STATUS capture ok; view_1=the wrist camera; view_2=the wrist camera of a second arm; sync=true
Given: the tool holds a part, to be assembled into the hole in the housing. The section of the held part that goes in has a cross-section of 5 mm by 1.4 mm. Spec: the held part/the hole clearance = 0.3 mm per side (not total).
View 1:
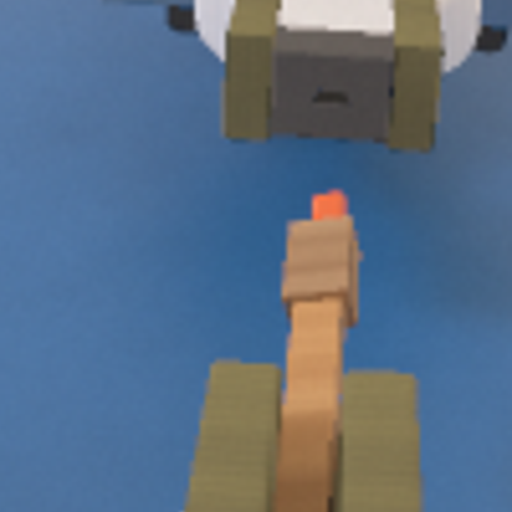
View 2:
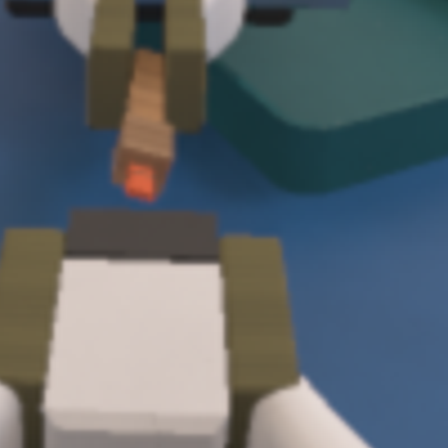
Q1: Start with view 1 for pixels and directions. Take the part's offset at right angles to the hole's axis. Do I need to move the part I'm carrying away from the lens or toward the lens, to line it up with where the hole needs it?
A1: I need to move it toward the lens.

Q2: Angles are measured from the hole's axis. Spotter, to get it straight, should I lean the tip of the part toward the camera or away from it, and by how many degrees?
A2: Away from the camera, 9°
